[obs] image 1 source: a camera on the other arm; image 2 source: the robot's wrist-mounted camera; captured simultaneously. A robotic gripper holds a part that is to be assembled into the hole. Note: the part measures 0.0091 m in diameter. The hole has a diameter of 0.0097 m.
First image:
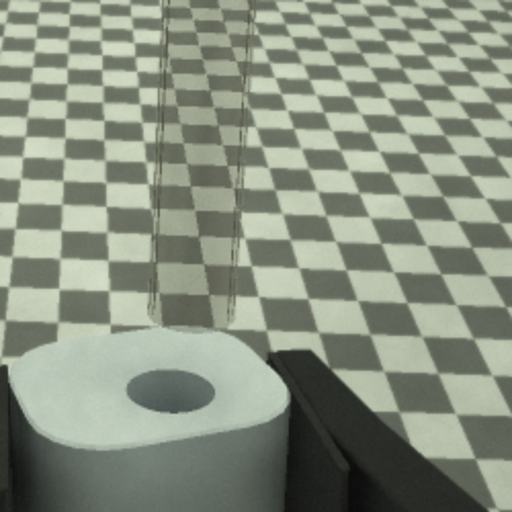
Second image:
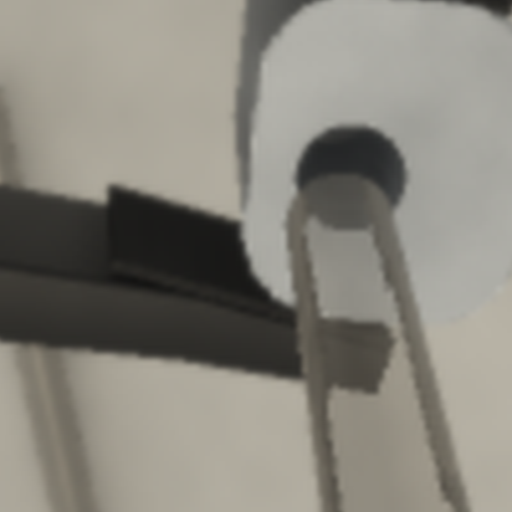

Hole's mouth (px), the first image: (170, 390)
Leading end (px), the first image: (190, 315)
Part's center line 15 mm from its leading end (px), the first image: (198, 178)
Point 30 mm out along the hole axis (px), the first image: (175, 121)
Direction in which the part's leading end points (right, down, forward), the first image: [-0.03, 0.97, 0.26]
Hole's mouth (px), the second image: (351, 178)
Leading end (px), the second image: (339, 225)
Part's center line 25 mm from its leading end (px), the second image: (361, 336)
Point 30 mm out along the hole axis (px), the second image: (378, 288)
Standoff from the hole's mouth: 0.93 cm
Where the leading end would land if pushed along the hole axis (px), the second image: (332, 193)
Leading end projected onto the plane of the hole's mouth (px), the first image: (188, 394)
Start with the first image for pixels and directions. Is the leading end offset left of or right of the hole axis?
Right
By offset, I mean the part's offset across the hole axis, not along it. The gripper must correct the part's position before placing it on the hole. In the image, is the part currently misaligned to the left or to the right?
To the right
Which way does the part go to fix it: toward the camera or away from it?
Away from the camera, 0.7 mm.
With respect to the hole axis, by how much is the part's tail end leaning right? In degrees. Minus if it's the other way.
2
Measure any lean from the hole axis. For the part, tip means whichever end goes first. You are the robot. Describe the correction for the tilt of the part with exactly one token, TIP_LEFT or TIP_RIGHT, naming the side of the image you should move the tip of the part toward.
TIP_RIGHT
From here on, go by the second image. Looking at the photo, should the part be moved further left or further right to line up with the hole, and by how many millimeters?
Further right, 1.8 mm
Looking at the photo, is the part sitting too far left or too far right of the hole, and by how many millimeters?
Too far left, 1.8 mm
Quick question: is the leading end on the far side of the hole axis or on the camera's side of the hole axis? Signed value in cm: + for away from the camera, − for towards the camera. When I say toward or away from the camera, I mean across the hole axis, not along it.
0.10
